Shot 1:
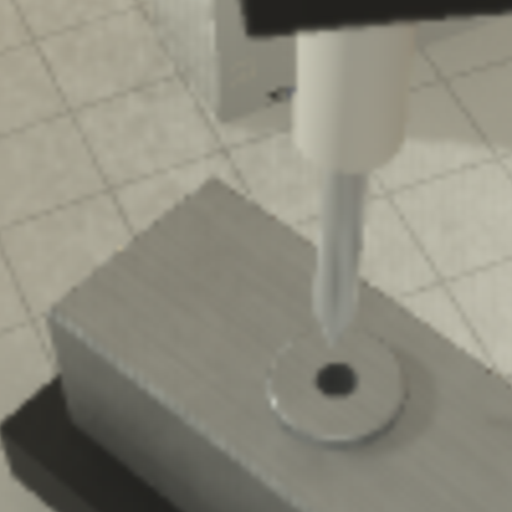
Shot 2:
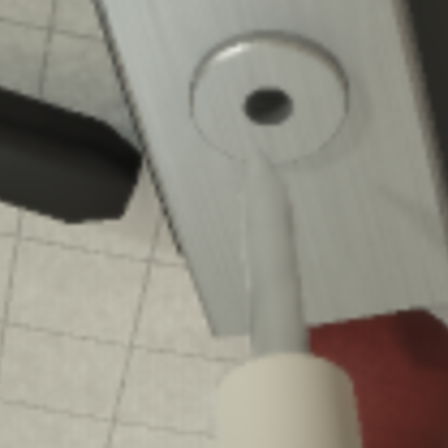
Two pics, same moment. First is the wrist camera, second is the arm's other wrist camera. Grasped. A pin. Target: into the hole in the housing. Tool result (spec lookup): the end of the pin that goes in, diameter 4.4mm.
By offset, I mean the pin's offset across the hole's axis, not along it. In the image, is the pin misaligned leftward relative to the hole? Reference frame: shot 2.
Yes
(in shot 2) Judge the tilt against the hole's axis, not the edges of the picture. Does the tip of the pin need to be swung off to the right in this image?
Yes.
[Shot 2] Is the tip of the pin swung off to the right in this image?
No.
